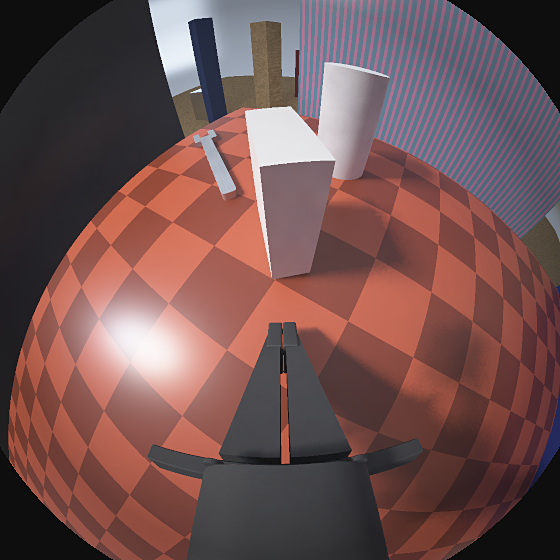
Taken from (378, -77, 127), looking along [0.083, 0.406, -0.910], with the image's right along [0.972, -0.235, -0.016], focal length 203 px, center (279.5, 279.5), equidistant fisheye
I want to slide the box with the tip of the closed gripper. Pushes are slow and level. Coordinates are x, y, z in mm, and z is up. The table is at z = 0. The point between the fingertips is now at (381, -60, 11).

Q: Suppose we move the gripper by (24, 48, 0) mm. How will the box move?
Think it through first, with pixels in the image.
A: The push goes from (282, 336) to (299, 256).
In the image, it goes mostly up.
The center of mass is at (280, 194). Projected to the push's height, it's at (281, 228).
The push's line passes right of the center of mass.
Pushing up, right of the center of mass, turns it counterclockwise.
Answer: It slides, and turns counterclockwise by about 5° (seen from above).
